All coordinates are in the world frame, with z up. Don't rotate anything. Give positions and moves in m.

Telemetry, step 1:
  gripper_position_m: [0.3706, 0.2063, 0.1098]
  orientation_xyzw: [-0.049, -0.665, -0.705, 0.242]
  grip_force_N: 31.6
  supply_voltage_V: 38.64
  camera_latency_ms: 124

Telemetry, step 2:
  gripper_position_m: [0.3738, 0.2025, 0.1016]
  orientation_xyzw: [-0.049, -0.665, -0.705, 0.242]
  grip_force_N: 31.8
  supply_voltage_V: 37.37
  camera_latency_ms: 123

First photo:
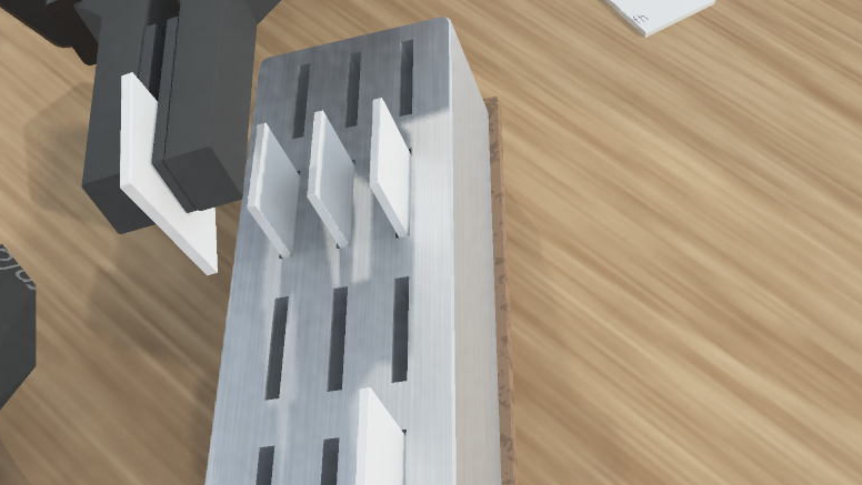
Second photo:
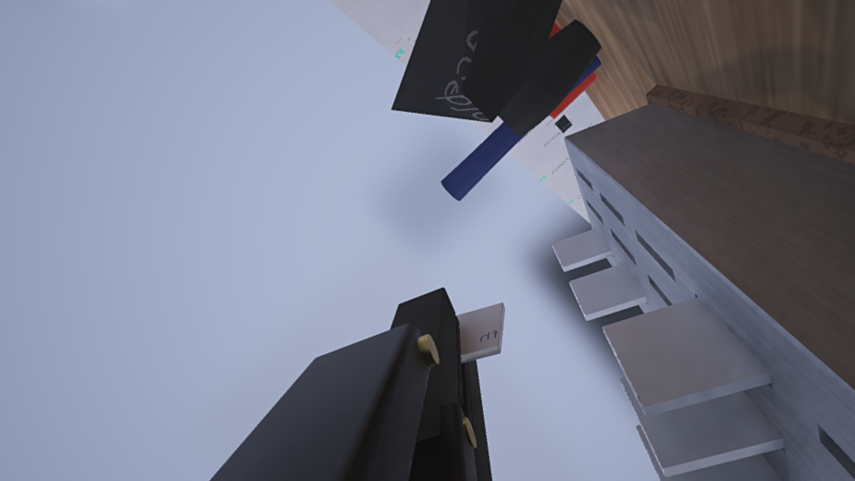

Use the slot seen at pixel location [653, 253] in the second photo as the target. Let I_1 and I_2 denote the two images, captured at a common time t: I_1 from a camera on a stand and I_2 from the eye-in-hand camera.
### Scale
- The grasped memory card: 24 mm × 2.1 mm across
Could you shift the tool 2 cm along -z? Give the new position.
[0.3738, 0.2025, 0.0816]
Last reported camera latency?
123 ms
